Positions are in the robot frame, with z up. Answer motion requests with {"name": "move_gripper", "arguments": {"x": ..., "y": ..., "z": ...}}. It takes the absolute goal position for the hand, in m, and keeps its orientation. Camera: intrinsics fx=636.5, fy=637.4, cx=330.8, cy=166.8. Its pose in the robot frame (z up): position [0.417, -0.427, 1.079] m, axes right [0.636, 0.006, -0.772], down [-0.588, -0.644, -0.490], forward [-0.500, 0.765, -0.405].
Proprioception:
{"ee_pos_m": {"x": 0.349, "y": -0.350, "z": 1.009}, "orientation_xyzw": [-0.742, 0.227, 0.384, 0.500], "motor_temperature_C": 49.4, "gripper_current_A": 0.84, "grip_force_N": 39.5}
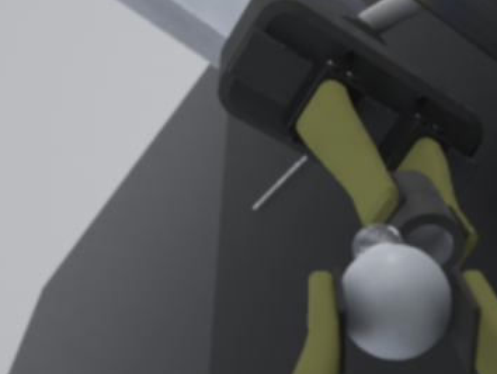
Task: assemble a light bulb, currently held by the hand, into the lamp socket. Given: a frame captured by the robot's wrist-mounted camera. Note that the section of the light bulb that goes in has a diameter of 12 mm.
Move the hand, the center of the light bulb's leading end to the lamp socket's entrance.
{"name": "move_gripper", "arguments": {"x": 0.350, "y": -0.342, "z": 0.993}}
